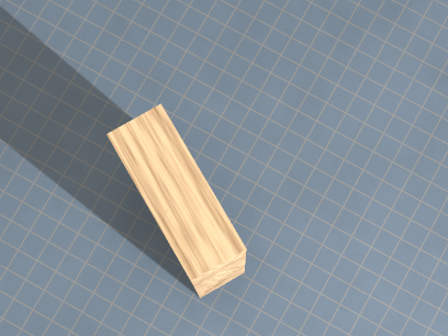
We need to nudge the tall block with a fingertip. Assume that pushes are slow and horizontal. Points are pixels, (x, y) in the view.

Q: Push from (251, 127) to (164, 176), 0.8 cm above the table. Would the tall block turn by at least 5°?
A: Yes.
